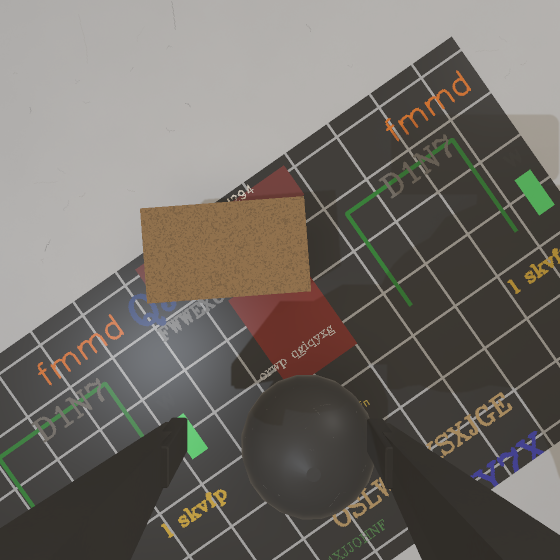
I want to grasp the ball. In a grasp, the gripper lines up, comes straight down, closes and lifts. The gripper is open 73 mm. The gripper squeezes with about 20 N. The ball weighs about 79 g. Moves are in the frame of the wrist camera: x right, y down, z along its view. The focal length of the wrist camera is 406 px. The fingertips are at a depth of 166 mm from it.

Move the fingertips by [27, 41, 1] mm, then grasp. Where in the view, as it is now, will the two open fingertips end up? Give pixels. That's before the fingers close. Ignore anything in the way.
[253, 534] and [430, 534]

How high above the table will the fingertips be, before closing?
59 mm

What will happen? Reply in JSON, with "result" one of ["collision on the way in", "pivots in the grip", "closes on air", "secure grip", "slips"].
{"result": "closes on air"}

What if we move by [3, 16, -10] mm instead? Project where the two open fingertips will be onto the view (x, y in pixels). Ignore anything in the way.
[188, 486] and [379, 487]

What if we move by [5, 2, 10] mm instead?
[203, 429] and [372, 430]
